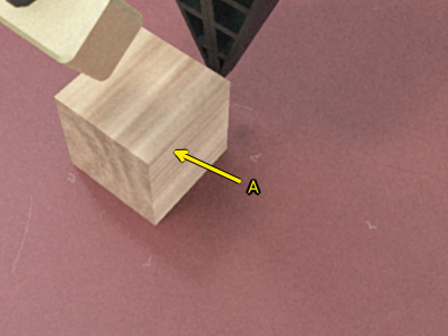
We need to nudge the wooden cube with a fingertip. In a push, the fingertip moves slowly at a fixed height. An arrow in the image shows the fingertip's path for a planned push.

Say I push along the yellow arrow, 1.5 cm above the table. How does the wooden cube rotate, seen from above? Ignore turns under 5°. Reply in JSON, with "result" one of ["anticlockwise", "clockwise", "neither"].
{"result": "neither"}
